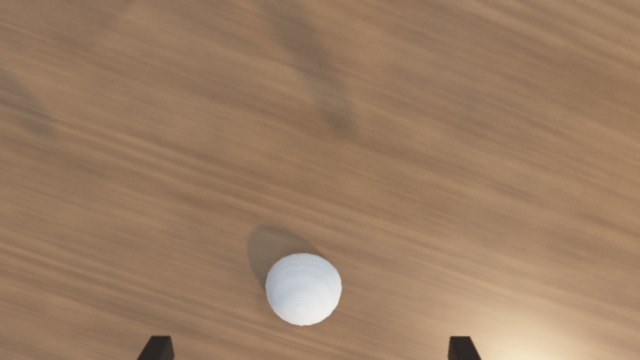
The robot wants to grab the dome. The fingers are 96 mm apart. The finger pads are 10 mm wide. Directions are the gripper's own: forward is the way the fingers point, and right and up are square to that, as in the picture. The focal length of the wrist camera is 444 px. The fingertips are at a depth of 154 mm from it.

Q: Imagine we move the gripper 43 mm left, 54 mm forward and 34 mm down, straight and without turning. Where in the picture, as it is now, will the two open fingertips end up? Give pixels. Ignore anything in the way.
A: [135, 319] and [328, 319]

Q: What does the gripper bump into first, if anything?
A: The table

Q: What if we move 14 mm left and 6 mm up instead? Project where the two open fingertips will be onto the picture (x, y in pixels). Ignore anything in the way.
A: [130, 333] and [407, 333]

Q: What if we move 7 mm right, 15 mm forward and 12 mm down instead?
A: [209, 342] and [456, 342]

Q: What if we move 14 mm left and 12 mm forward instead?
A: [146, 323] and [402, 323]

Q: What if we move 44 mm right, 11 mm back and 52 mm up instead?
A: [286, 231] and [636, 228]
